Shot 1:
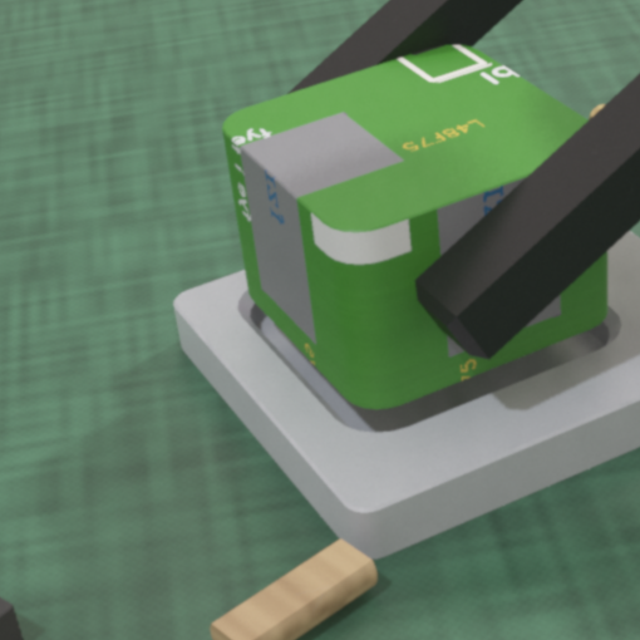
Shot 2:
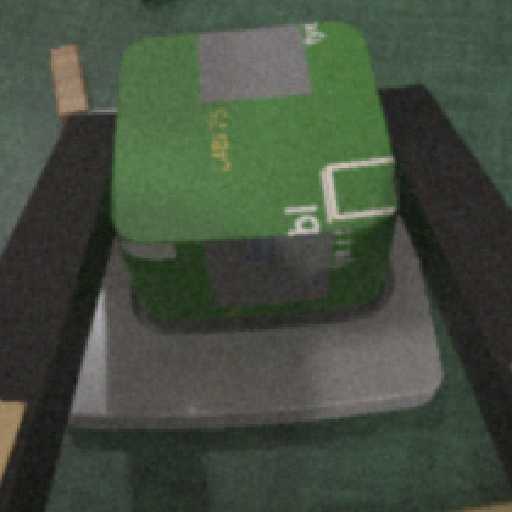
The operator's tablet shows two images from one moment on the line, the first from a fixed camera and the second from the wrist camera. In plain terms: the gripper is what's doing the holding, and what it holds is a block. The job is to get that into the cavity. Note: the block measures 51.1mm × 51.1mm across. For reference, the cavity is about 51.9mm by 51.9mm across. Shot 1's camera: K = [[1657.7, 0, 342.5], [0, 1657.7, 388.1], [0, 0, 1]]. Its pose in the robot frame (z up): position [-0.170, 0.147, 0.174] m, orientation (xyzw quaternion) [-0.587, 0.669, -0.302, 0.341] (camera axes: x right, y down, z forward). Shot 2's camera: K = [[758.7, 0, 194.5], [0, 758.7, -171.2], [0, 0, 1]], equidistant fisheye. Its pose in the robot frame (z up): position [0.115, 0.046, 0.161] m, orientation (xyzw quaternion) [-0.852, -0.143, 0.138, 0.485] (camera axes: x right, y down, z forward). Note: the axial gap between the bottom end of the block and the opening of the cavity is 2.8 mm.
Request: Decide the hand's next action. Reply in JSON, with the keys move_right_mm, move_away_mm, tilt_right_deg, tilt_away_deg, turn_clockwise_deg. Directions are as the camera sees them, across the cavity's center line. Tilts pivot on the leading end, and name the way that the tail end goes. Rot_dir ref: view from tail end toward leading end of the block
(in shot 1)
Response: {"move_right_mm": -0.1, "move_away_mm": 0.1, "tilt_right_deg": 0, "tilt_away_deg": 0, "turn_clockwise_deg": 0}
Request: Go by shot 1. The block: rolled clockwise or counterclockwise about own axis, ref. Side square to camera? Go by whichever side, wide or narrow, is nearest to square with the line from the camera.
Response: counterclockwise
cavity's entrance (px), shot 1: [423, 312]
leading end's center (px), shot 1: [423, 300]
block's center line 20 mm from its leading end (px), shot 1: [414, 203]
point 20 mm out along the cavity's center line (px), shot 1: [415, 217]
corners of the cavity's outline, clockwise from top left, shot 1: [235, 296], [472, 210], [626, 330], [365, 435]
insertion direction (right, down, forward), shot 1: [0.10, 0.81, 0.58]
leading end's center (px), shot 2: [256, 213]
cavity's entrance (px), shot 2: [256, 219]
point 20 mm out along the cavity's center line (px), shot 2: [253, 171]
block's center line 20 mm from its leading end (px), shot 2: [252, 164]
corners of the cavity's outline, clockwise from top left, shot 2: [145, 138], [353, 121], [389, 307], [138, 327]
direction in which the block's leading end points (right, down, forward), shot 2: [0.10, 0.87, 0.49]
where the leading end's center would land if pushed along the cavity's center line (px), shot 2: [256, 220]
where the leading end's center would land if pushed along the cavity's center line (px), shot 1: [424, 313]
